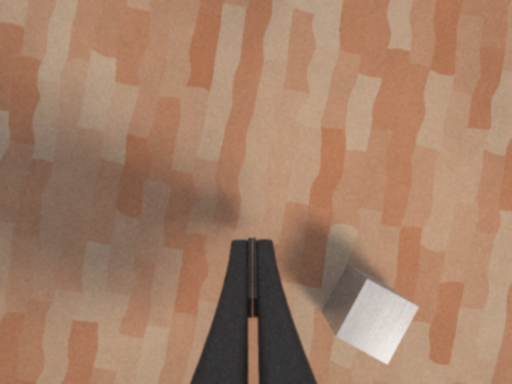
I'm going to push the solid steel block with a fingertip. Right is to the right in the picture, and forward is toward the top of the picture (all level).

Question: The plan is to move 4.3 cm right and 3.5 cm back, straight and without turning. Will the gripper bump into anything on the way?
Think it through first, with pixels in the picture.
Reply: Path of the gripper's tip: (252, 247) to (354, 330)
Height above the table: 1.7 cm to 1.7 cm
After 3.1 cm, a finger hits the solid steel block at (337, 336).
Answer: Yes

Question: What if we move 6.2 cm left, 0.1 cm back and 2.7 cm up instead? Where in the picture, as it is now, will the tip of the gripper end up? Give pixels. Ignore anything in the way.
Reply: (66, 265)

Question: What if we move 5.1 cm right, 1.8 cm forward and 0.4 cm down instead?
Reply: (369, 204)

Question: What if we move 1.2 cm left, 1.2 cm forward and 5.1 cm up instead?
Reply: (206, 238)

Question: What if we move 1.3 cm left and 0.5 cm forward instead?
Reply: (220, 235)

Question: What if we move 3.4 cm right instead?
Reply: (333, 247)

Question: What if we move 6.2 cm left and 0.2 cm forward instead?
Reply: (103, 243)
